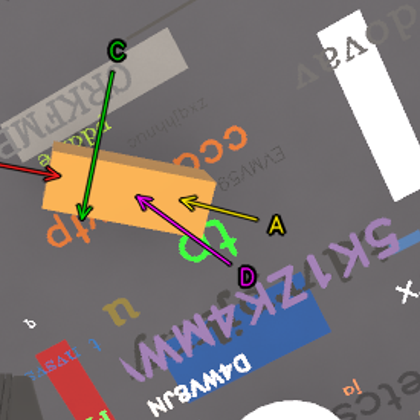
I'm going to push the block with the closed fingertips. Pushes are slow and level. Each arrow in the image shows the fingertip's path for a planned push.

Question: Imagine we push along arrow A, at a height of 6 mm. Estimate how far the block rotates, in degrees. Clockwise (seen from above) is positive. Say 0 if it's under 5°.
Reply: 0
